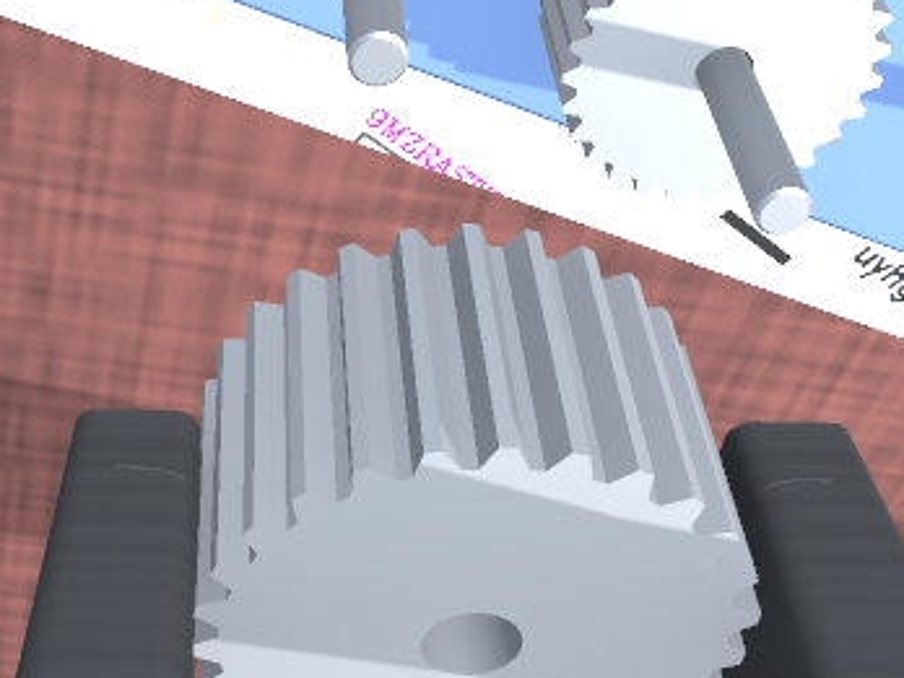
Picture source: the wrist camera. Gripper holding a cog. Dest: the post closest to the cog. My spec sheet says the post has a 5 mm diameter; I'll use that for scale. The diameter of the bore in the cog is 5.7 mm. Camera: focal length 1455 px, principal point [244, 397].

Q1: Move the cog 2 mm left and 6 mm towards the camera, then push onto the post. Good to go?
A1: Yes. It's already straight, so go ahead.
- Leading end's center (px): [442, 419]
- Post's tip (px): [378, 62]
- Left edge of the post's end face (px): [352, 65]
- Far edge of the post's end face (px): [380, 84]
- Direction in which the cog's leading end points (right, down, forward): [0.01, -0.69, 0.73]
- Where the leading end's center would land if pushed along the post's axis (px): [406, 123]
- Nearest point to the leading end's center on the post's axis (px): [407, 354]
